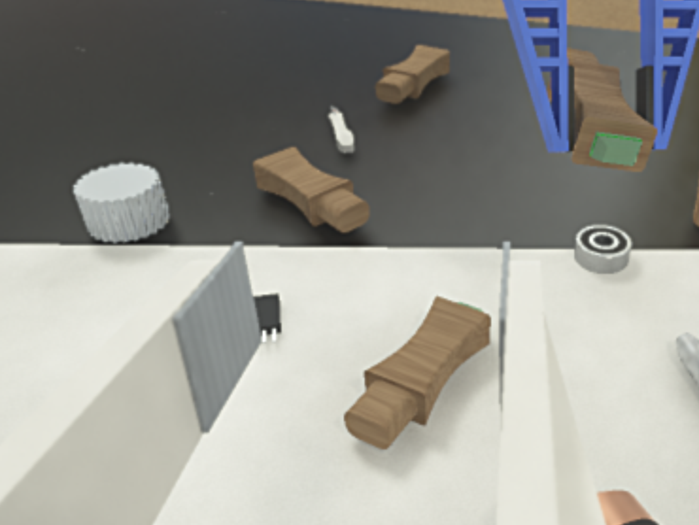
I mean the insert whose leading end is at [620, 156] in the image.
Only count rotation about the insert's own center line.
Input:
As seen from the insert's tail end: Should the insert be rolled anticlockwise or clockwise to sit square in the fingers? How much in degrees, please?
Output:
clockwise, 10°
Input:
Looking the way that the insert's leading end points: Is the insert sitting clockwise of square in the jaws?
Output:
no
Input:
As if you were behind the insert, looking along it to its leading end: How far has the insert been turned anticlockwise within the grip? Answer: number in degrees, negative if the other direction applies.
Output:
10
